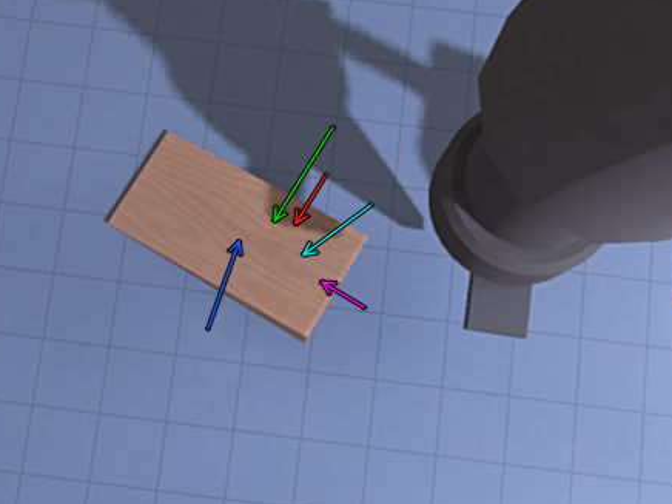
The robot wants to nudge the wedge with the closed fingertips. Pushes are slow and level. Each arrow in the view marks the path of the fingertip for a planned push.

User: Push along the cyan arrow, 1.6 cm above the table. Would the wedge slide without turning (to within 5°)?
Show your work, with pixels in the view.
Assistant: The push goes from [371, 205] to [303, 254].
In the view, it goes mostly left.
The center of mass is at [260, 247].
The push's line passes below the center of mass.
Pushing left, below the center of mass, turns it clockwise.
Answer: No.
